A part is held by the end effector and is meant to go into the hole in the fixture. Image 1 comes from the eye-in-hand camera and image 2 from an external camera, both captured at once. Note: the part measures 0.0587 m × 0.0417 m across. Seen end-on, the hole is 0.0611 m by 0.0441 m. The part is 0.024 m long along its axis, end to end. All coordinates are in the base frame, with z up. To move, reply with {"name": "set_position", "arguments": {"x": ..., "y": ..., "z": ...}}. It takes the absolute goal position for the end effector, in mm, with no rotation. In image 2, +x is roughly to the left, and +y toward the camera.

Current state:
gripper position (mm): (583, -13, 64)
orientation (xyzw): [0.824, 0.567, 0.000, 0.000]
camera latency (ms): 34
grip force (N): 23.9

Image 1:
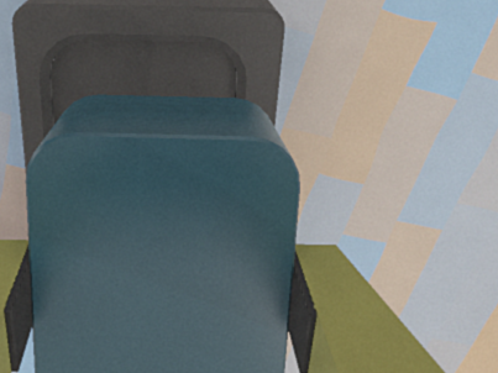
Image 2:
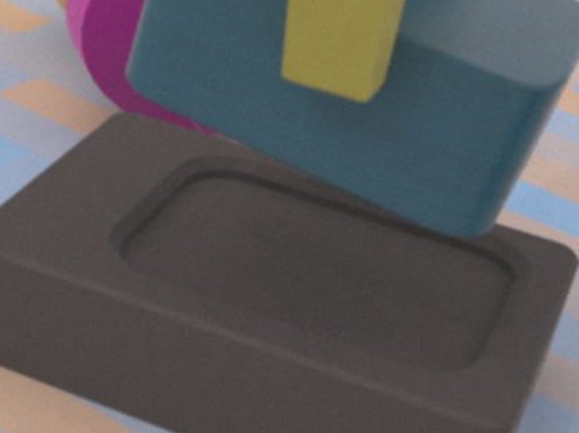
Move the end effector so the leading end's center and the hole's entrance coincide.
{"name": "set_position", "arguments": {"x": 579, "y": -17, "z": 38}}
